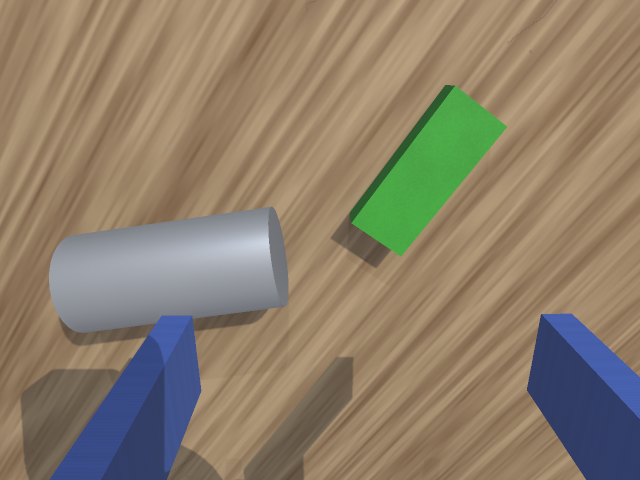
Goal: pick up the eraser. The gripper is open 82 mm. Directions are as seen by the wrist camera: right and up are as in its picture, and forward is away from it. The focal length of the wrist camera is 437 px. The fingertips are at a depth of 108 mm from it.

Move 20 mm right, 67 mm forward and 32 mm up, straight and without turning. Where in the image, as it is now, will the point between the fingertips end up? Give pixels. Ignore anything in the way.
(398, 227)

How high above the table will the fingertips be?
0 mm

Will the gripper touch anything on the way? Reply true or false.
true
